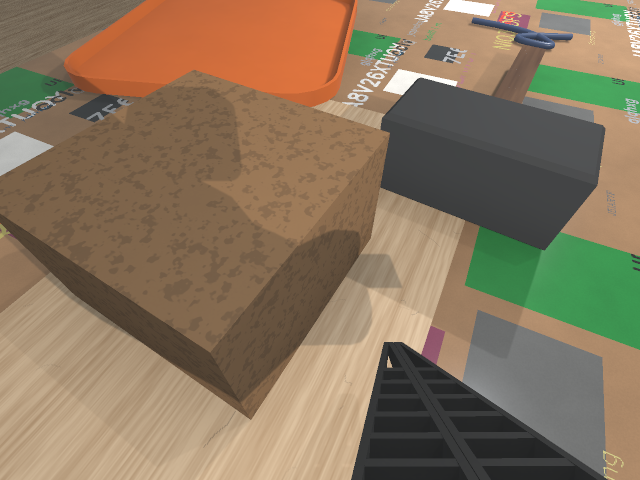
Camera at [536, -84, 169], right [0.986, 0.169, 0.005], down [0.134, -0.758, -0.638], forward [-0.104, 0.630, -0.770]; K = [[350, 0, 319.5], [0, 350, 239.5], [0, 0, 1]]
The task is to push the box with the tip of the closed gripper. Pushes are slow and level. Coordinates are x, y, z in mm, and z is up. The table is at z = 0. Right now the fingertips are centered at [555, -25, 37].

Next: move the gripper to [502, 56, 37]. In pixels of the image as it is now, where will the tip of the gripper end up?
[300, 191]

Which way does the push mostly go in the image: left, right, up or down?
up

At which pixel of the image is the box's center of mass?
[218, 221]

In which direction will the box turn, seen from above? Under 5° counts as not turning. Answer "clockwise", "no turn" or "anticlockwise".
anticlockwise
